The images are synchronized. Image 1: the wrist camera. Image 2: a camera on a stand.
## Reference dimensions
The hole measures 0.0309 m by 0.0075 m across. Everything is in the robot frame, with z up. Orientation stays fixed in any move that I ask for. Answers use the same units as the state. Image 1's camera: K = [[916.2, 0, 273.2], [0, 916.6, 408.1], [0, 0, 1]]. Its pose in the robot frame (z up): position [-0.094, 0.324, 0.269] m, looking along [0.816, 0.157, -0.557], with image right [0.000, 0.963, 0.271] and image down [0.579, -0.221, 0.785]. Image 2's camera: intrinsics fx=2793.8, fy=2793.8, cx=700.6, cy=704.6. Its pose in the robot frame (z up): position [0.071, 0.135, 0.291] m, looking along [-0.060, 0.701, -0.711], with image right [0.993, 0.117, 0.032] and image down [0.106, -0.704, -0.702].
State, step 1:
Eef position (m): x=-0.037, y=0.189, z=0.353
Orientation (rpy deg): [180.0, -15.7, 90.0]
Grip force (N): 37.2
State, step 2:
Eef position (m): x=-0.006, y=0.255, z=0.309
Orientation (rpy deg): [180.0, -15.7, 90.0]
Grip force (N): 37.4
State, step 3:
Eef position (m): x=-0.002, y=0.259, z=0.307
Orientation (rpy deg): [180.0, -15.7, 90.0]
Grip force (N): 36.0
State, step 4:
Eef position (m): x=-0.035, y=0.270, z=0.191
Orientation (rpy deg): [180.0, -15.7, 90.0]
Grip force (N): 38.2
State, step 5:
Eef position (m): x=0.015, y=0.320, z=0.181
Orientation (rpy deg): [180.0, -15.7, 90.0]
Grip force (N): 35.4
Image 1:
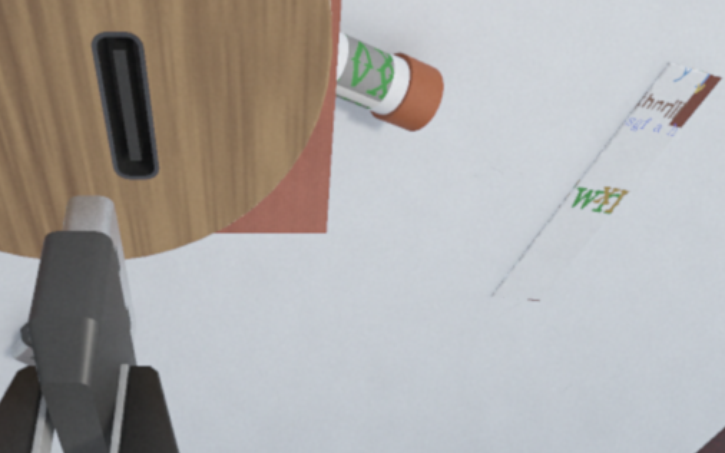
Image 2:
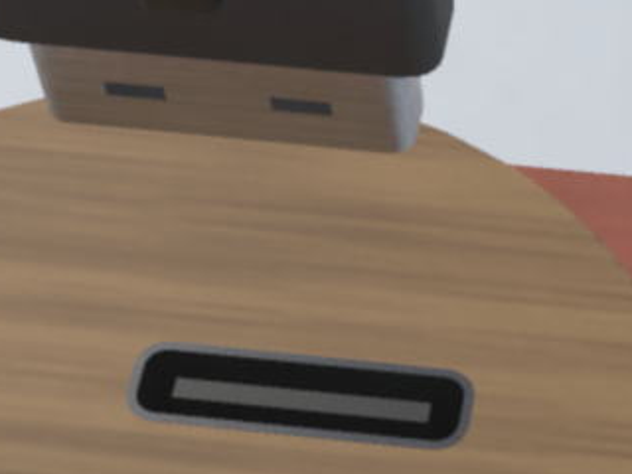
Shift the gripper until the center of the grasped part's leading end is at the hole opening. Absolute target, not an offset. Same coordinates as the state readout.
x=0.015, y=0.331, z=0.142
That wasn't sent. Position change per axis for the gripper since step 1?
x=0.052, y=0.131, z=-0.172
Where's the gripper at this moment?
x=0.015, y=0.320, z=0.181
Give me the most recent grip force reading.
35.4 N
